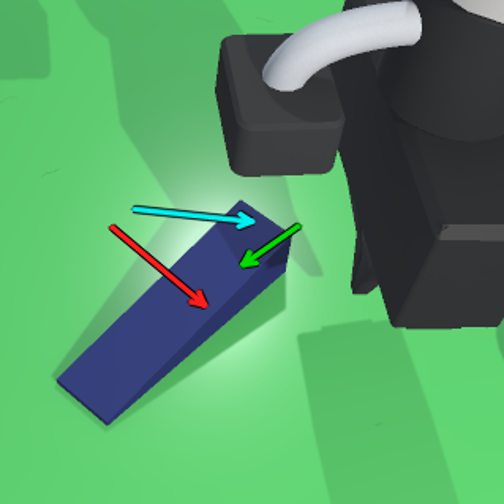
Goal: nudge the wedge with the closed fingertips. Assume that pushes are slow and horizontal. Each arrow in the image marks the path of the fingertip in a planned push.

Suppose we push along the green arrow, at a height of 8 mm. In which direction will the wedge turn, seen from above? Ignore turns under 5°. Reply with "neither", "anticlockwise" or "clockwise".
neither
